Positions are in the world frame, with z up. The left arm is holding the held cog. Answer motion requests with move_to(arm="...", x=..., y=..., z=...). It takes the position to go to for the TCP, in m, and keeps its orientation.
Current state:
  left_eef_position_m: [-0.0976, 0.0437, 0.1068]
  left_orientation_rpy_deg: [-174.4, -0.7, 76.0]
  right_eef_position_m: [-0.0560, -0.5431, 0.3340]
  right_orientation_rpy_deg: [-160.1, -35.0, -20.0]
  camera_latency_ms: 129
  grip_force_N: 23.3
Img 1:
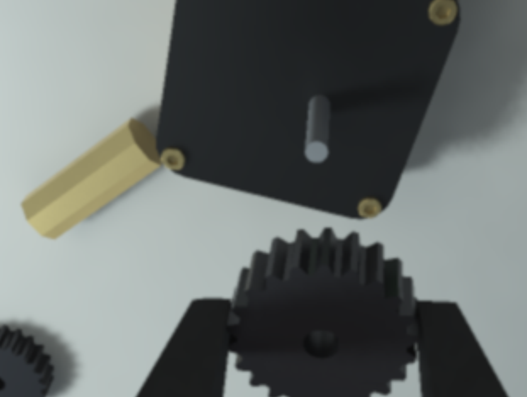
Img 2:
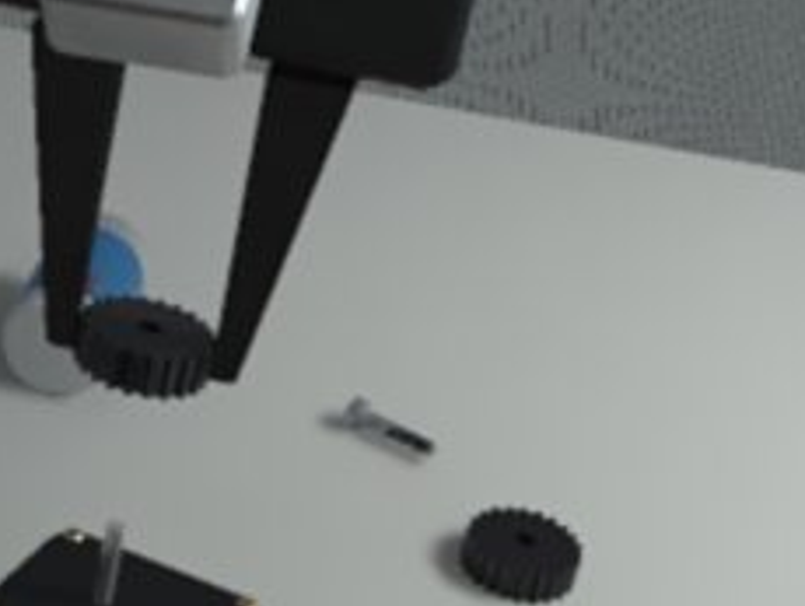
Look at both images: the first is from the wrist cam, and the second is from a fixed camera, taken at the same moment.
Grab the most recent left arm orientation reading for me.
[-174.4, -0.7, 76.0]
